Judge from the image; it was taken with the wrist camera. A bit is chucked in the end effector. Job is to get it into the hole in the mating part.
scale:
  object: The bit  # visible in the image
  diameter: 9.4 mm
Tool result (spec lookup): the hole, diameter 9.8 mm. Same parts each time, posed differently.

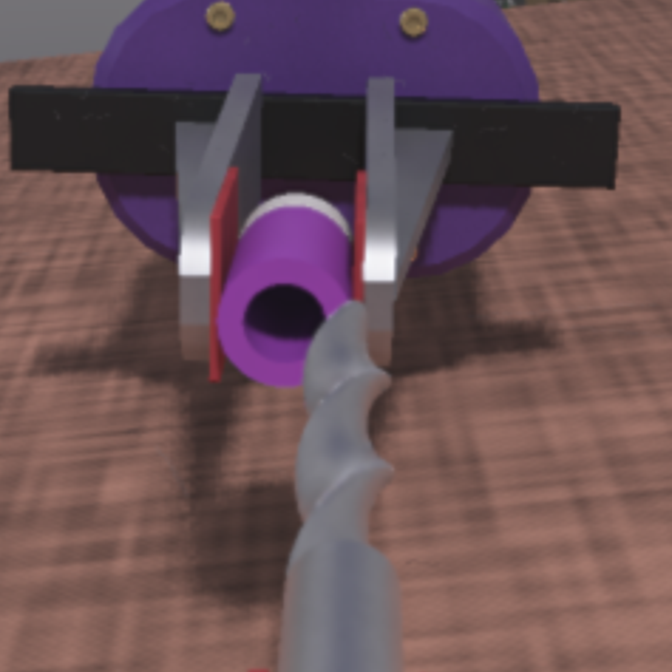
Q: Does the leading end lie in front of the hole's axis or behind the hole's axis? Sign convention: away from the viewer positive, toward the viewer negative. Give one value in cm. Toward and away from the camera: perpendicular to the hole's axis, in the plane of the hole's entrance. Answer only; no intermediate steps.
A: -0.2
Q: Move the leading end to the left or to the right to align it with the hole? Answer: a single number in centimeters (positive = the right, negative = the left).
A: -0.7
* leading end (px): (347, 338)
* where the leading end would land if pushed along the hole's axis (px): (348, 314)

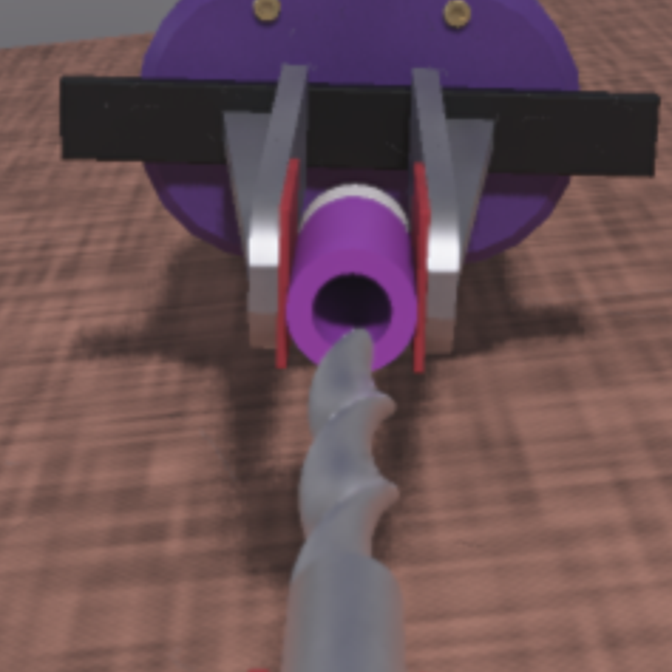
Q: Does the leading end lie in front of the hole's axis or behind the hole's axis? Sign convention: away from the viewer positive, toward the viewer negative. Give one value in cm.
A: 0.2
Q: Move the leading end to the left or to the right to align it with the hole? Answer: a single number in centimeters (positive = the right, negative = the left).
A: 0.0
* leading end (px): (353, 366)
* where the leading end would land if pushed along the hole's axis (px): (354, 324)

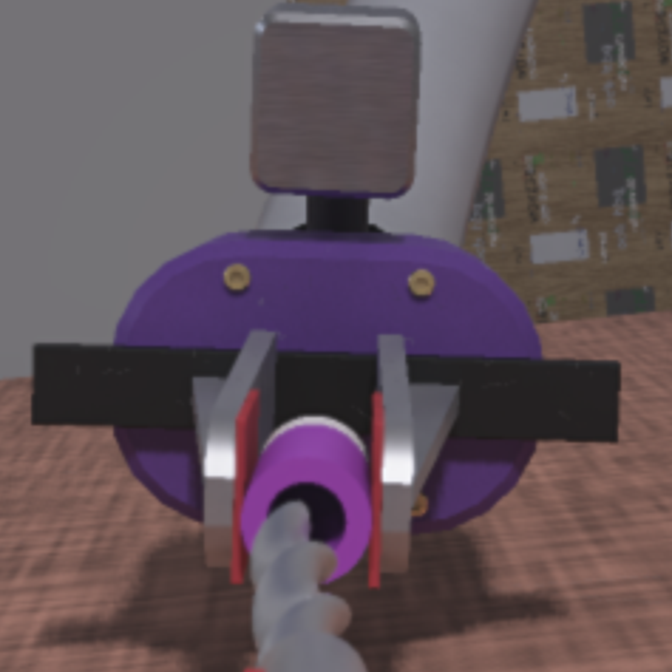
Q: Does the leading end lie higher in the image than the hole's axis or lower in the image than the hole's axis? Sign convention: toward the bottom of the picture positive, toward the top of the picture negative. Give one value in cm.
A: 0.0
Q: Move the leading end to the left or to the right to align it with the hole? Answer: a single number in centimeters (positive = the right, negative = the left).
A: 0.1
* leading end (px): (290, 540)
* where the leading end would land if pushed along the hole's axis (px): (294, 519)

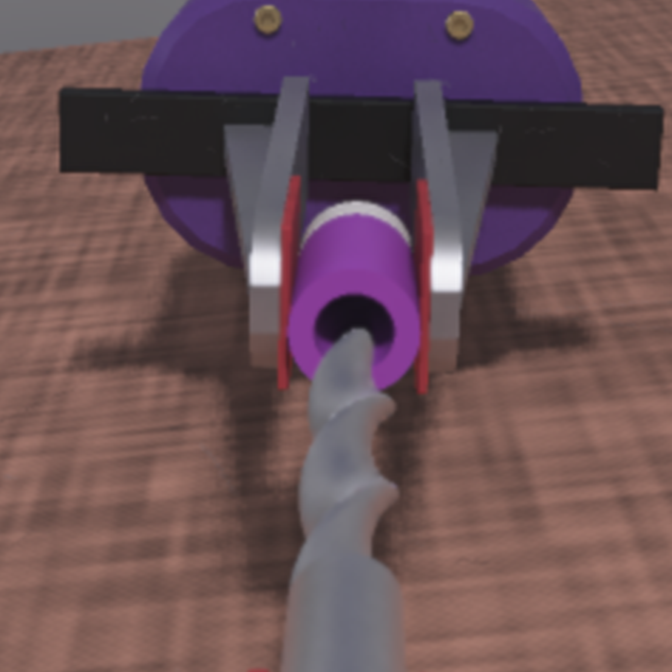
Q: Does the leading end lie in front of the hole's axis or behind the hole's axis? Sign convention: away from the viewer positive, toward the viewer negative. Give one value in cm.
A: 0.0
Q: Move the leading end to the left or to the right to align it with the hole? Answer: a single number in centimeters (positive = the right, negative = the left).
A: 0.0
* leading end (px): (353, 366)
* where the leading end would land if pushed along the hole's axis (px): (354, 332)
